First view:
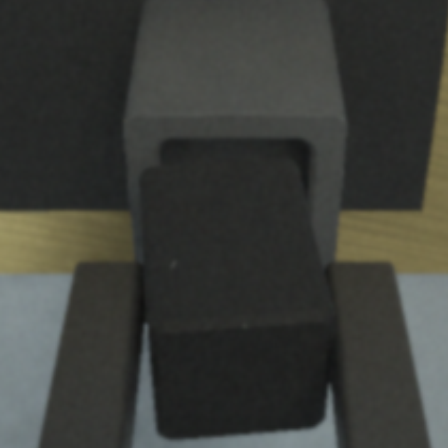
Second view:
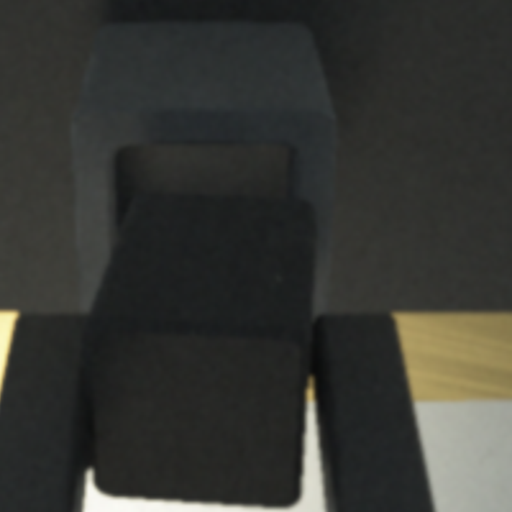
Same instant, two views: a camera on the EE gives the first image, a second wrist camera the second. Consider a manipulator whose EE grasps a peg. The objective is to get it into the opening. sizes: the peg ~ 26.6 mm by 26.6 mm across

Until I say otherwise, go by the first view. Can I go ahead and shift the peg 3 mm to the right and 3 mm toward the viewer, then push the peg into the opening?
Not yet. That move goes the wrong way. Swing the peg's rear end 6 degrees to the left, pivoting on its leading end. Shift the peg 3 mm to the right and 3 mm away from the viewer. Then guide it straight in.

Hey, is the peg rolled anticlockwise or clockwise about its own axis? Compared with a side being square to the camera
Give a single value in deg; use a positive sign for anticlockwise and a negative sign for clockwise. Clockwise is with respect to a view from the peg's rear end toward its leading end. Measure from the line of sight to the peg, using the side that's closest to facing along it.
-6
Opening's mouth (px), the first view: [235, 202]
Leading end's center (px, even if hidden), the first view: [218, 219]
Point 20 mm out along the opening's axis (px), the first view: [235, 277]
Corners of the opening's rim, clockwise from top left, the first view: [158, 142], [312, 142], [305, 257], [164, 257]
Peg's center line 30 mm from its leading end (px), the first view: [237, 345]
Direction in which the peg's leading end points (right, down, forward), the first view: [-0.10, -0.67, 0.74]
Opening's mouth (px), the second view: [204, 229]
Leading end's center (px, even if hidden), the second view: [223, 275]
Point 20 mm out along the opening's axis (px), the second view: [204, 293]
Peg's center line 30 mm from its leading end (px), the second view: [201, 387]
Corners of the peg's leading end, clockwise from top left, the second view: [139, 196], [309, 203], [303, 351], [143, 342]
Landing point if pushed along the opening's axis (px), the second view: [222, 248]
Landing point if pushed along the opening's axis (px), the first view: [219, 188]

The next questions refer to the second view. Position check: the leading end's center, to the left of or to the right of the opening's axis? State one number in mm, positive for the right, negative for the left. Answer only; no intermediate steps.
3

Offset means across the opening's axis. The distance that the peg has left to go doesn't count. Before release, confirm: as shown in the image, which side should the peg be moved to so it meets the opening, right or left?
Left
